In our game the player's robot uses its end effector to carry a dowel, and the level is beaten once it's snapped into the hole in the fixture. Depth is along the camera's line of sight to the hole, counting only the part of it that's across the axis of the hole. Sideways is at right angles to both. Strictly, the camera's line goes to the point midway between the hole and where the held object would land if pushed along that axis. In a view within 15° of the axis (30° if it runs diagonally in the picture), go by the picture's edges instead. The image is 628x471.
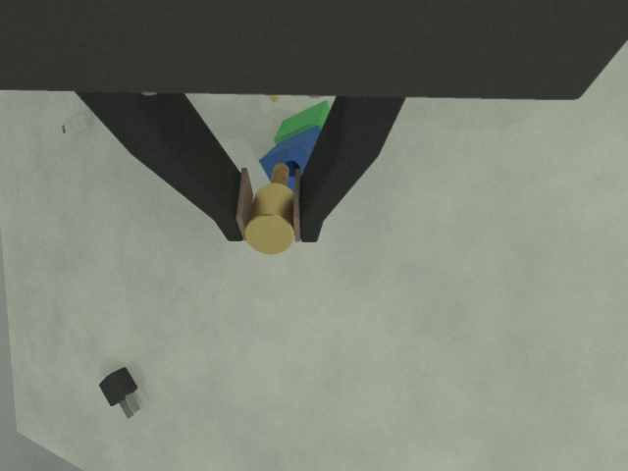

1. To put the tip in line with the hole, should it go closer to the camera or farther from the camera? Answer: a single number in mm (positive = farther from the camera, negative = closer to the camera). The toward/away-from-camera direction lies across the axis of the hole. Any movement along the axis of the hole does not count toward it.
+3.7
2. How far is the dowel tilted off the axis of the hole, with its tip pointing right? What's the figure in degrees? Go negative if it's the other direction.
-13
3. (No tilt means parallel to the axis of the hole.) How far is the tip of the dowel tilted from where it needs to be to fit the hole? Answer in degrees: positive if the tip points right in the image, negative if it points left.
-13°
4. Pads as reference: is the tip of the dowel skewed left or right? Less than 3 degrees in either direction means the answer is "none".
none
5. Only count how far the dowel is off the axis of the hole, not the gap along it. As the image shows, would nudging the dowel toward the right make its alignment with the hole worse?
No
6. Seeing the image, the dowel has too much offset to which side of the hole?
The left
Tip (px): (281, 170)
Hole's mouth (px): (292, 168)
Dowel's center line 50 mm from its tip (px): (272, 221)
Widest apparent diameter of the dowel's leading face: 16 px
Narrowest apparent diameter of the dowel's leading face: 14 px
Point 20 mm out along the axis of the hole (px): (279, 183)
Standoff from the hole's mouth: 15.3 mm
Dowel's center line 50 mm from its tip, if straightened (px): (237, 216)
